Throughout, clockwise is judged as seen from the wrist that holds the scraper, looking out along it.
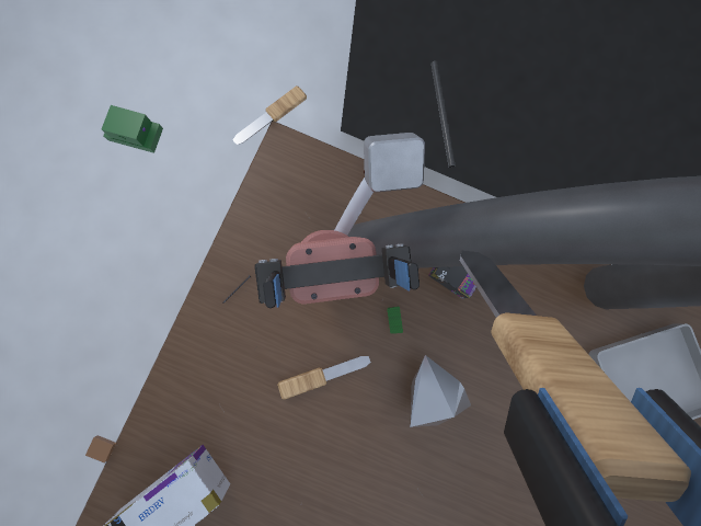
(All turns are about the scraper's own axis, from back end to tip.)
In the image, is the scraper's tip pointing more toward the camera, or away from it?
away
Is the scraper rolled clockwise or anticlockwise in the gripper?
clockwise
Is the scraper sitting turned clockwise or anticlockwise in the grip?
clockwise
